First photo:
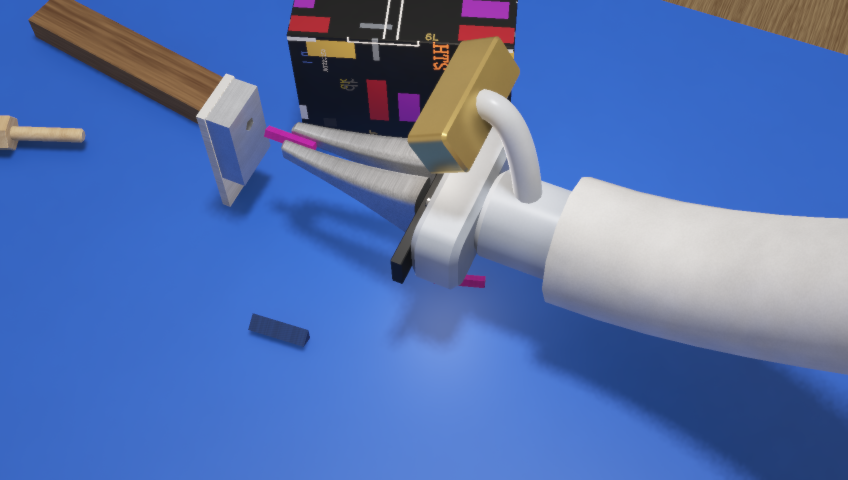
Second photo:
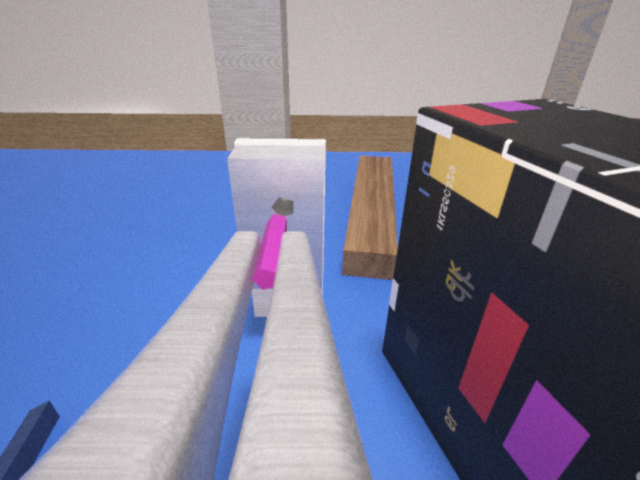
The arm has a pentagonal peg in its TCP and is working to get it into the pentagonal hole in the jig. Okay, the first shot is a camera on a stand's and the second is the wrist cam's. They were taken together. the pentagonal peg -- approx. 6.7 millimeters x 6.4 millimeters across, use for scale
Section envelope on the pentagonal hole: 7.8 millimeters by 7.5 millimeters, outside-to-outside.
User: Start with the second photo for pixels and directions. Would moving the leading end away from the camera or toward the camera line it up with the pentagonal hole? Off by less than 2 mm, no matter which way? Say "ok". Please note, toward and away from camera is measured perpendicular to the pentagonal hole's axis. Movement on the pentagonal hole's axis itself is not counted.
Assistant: ok
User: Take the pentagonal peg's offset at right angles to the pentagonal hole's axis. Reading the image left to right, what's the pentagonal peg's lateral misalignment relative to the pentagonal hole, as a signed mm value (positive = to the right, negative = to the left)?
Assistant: -0.9 mm
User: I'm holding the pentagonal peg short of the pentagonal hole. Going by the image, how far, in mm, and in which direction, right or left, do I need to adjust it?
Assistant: 0.9 mm, right
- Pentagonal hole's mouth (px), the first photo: (249, 124)
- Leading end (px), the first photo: (267, 131)
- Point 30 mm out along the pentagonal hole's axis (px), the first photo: (299, 142)
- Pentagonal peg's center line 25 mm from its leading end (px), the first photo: (308, 146)
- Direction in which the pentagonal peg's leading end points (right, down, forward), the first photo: [-0.91, -0.34, 0.23]
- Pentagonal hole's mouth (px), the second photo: (283, 207)
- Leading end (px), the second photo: (277, 222)
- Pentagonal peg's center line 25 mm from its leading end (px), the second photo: (267, 272)
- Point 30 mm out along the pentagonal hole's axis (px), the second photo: (273, 258)
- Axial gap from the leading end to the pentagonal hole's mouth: 11.1 mm
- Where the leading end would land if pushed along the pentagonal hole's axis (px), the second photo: (281, 206)
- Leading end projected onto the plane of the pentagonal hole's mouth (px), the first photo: (248, 125)
